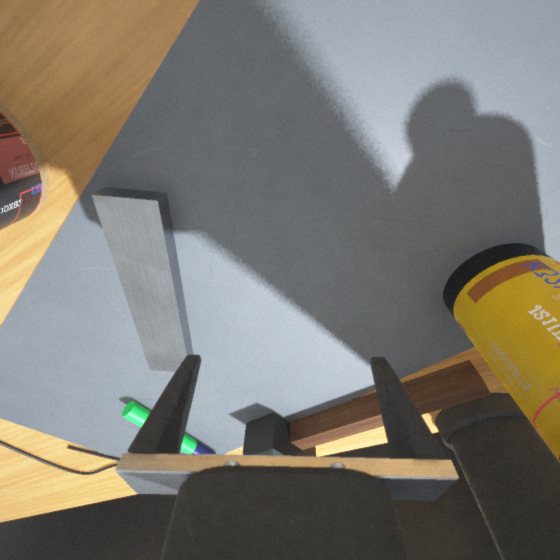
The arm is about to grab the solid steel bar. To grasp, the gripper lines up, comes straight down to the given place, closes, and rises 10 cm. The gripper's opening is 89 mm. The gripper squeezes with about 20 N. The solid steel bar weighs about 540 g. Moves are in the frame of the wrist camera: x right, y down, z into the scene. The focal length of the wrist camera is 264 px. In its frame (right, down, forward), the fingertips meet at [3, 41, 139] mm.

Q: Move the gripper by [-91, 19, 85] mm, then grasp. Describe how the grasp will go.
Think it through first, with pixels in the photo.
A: Open fingertips: [123, 350] and [227, 352]
Their height above the table: 6 mm
Way in: clear.
The fingers overlap it by 8 mm from their tips.
Width at the pads: 34 mm
Once gripped, the pads press on it head-on.
Weight: about 540 g
Center of mass: [156, 299], 59 mm horizontally from the middle of where it's gripped
That's more twist than the pads can resist.
Answer: It swings in the fingers, since they grip too far from its center of mass.

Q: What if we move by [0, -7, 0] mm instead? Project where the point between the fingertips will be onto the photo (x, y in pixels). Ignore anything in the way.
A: [285, 345]

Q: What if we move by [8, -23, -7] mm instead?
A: [301, 317]

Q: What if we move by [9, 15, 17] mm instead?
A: [299, 376]

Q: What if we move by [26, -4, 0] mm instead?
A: [334, 351]

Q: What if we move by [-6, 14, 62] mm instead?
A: [275, 352]

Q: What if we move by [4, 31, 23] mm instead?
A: [290, 397]

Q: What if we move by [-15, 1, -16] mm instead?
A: [252, 370]

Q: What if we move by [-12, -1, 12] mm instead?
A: [264, 350]
